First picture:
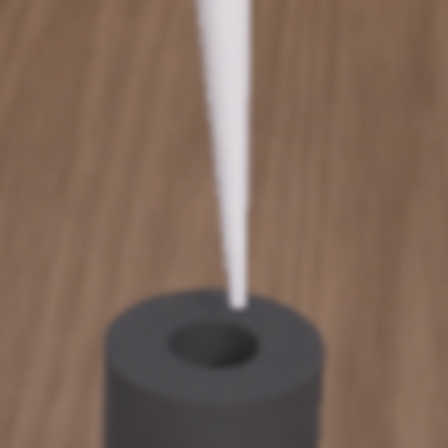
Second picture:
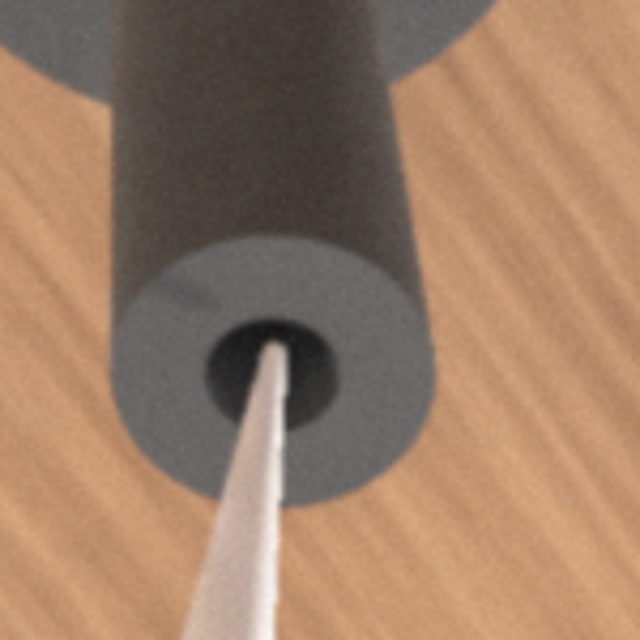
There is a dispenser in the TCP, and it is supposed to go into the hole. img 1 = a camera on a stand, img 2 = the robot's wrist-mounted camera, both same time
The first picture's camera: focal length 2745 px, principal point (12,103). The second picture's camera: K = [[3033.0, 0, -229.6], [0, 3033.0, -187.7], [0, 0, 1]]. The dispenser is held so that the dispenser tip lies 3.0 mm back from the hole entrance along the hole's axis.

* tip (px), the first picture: (237,304)
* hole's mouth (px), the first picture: (214,344)
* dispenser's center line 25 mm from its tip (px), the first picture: (227,77)
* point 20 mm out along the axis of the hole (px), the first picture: (221,172)
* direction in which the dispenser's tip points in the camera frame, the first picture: [0.07, 0.94, 0.33]
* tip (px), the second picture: (274,352)
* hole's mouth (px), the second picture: (272,375)
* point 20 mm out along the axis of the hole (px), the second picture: (286,550)
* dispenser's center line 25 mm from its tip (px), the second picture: (240,561)
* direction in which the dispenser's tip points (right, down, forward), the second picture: [0.23, -0.36, 0.90]
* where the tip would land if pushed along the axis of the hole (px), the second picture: (272,328)
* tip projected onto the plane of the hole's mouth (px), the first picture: (236,329)
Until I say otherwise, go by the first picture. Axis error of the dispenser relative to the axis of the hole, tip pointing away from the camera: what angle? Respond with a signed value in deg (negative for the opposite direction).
-6.1
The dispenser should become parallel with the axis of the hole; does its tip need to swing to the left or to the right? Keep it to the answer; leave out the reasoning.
left
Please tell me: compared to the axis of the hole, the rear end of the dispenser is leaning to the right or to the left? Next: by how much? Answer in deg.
left, 4.7°
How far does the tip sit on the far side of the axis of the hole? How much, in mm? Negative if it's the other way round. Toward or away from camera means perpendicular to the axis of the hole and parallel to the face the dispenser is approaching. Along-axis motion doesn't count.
+3
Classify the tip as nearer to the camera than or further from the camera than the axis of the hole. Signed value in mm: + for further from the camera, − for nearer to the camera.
+3
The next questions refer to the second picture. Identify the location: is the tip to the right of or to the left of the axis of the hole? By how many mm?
0 mm
